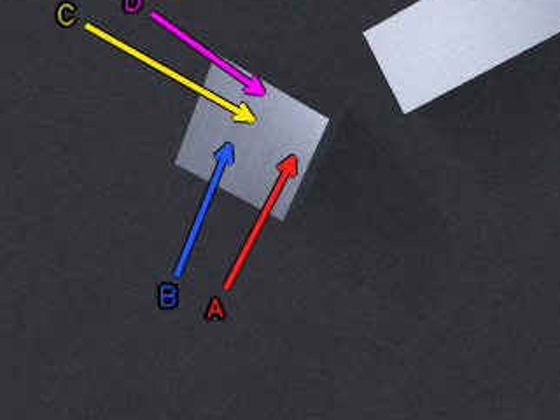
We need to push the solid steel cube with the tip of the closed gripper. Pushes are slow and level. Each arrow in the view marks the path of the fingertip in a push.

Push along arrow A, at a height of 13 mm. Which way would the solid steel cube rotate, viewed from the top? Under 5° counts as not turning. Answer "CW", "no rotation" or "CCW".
CCW
